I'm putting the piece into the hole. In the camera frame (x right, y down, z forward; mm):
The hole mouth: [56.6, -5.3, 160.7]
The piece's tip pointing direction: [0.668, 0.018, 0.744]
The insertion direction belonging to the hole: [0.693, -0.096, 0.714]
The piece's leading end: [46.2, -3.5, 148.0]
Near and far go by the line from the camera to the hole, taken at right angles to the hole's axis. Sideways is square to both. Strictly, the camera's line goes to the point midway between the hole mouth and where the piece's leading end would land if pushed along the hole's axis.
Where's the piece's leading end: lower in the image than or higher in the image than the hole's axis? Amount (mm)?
0 mm
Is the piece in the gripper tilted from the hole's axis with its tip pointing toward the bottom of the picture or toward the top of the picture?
down
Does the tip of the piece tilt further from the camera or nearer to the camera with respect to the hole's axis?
further
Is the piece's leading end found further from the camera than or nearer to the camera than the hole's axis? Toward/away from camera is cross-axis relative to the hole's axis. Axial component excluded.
nearer
